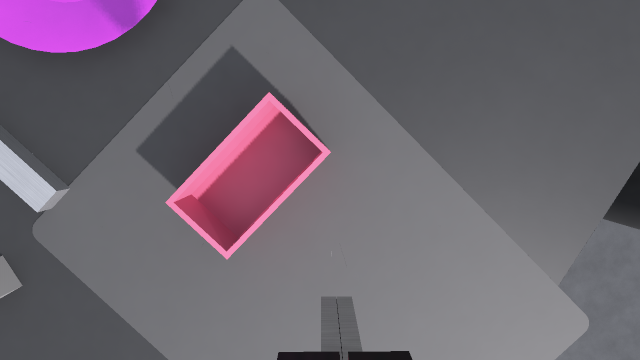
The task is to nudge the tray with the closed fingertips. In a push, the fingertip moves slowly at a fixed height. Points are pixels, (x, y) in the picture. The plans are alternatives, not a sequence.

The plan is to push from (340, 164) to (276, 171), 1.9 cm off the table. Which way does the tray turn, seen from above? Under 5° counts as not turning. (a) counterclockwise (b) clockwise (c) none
a

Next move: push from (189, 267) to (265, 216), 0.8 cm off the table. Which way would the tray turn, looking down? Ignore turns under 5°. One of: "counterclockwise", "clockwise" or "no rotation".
counterclockwise

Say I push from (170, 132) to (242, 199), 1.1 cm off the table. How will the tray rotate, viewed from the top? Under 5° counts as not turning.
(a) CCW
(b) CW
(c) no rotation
a

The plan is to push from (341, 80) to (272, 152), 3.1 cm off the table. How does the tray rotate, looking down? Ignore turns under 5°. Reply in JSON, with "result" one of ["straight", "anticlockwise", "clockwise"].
{"result": "straight"}

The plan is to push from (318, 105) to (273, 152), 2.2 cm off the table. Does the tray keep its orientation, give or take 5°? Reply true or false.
true
